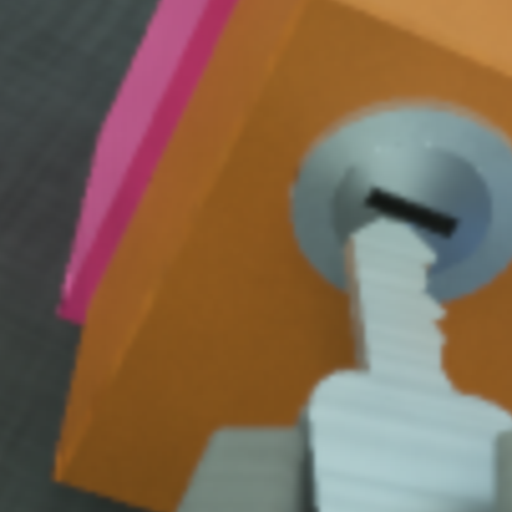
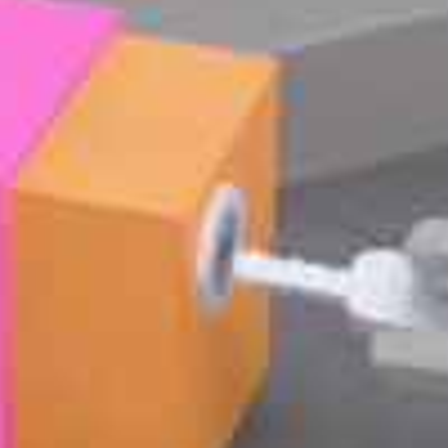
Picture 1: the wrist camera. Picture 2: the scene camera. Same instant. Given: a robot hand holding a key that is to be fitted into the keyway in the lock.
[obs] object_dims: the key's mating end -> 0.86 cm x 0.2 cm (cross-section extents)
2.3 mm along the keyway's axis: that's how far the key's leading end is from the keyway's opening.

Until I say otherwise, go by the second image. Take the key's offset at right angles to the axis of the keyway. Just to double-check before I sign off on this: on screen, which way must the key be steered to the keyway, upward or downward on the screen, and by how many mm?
Upward, 2.0 mm
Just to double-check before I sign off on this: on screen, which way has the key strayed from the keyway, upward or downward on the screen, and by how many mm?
Downward, 2.0 mm
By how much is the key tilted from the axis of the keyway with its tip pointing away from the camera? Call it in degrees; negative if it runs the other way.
-10
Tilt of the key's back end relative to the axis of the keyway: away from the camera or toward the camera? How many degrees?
10 degrees away
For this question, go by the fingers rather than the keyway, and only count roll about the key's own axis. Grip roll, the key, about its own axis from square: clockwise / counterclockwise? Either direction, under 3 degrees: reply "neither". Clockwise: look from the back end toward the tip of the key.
clockwise
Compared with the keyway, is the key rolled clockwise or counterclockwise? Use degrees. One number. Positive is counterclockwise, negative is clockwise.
+2
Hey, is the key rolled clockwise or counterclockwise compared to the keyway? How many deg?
2 degrees counterclockwise
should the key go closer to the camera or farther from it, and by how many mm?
farther from the camera, 0.9 mm
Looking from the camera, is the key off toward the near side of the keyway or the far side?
Near side
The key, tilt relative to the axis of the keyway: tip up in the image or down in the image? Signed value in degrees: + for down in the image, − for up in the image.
-1
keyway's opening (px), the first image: (412, 212)
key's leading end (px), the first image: (389, 229)
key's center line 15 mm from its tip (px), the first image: (407, 356)
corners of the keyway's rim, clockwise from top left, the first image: (373, 185), (461, 220), (449, 238), (362, 204)
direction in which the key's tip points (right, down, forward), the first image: [-0.12, -0.71, 0.69]
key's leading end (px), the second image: (234, 264)
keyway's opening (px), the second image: (224, 250)
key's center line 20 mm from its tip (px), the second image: (353, 287)
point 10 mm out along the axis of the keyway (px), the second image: (282, 261)
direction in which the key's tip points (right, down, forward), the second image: [-0.98, -0.19, 0.09]
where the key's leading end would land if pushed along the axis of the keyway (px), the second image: (221, 262)
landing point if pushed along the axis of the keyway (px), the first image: (388, 214)
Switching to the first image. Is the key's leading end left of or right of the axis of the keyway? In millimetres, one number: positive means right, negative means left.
-2.1
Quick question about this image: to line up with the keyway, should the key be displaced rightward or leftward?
It should be displaced rightward.
